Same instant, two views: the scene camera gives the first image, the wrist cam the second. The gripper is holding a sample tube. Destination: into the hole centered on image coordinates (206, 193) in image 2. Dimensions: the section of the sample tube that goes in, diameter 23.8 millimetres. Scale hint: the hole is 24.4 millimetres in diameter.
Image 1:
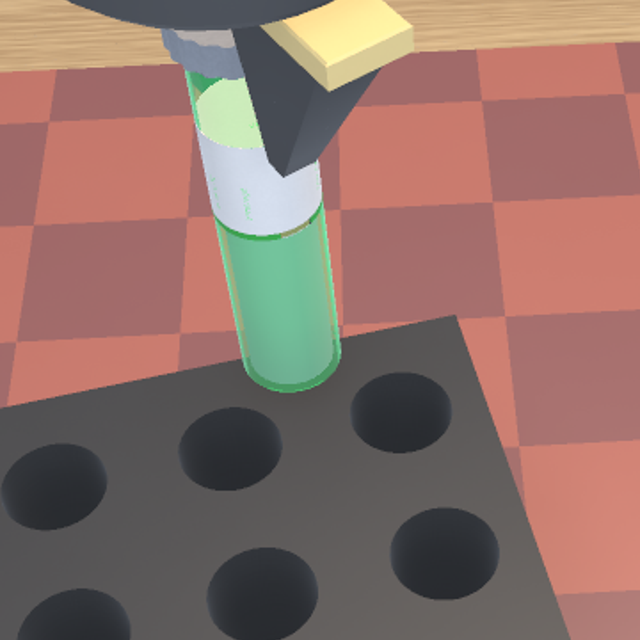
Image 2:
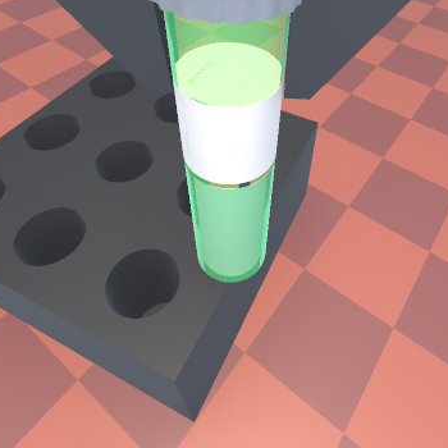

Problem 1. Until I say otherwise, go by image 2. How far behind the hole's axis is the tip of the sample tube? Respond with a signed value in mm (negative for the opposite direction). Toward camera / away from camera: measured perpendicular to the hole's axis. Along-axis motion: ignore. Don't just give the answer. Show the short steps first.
Image 2: bottom at (231, 251), hole at (206, 193)
Image 1: bottom at (292, 357), hole at (230, 448)
Let g be the gap along the axis, d the offset away from image 2's camera, and s the offset to the right in image 2
s ≈ 7.3 mm
In image 2 it looks -21.4 mm out along the axis: 0.62 g + 0.79 d - 0.03 s = -21.4
In image 1 it looks 18.5 mm out along the axis: 0.61 g - 0.45 d + 0.65 s = 18.5
Solving: g = 1.8 mm, d = -28.2 mm
So: -28.2
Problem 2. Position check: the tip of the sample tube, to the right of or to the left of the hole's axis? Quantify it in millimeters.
7.3 mm right
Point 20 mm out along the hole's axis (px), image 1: (218, 395)
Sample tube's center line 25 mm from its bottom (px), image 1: (281, 285)
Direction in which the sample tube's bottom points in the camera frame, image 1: [0.03, 0.61, 0.79]
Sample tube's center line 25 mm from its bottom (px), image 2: (231, 210)
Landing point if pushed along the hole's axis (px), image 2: (231, 254)
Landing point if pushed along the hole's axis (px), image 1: (293, 361)
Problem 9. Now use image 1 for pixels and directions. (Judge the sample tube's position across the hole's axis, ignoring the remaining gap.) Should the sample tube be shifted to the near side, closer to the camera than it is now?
Yes
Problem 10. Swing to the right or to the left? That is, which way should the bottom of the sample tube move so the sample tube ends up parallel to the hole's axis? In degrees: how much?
0°
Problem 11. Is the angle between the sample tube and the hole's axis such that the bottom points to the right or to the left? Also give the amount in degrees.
0°
